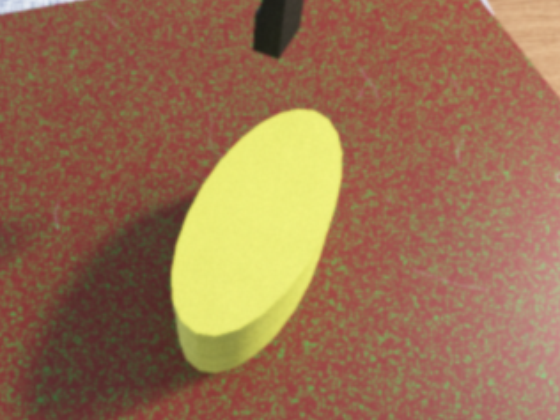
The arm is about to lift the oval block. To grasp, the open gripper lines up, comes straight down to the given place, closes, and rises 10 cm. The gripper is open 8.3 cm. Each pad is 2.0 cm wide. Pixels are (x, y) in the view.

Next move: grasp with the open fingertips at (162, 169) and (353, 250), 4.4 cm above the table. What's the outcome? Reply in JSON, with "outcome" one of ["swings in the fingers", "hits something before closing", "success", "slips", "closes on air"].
{"outcome": "closes on air"}
